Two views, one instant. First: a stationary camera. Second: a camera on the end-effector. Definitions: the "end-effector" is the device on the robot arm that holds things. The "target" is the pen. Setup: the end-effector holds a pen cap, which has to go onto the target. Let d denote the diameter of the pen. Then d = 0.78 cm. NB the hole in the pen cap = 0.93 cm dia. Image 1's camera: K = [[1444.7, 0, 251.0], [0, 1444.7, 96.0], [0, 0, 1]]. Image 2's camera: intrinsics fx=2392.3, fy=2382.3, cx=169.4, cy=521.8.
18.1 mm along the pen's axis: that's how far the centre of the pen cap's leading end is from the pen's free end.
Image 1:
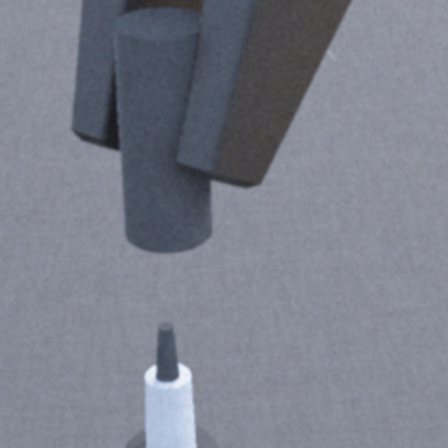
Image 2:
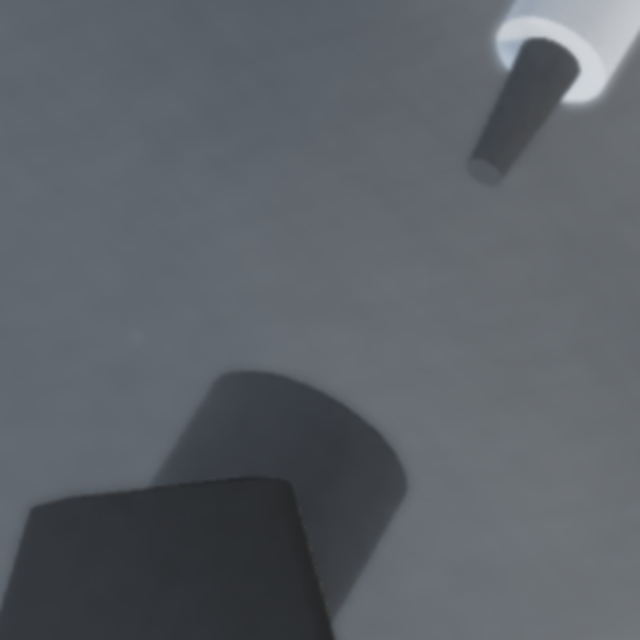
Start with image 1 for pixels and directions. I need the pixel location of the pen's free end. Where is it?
[165, 326]
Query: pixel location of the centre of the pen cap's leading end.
[168, 233]
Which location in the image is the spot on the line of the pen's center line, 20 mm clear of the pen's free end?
[160, 209]
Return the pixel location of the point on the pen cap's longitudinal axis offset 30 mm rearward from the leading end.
[160, 39]
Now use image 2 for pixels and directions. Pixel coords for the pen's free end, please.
[483, 173]
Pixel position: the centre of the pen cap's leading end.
[309, 437]
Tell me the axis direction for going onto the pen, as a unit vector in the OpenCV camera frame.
[0.49, -0.79, 0.37]
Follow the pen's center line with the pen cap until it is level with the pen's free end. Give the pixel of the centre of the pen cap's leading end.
[452, 198]
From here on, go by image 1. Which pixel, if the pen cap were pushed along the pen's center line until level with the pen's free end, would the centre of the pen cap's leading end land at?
[173, 340]
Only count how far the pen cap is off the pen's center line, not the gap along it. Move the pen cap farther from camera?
Yes
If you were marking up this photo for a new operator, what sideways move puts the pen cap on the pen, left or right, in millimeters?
Left, 1 mm
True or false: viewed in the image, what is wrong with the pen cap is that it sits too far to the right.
True
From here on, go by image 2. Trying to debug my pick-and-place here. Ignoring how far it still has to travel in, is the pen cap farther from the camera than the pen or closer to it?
Farther
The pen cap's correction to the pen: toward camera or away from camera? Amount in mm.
Toward camera, 4 mm.
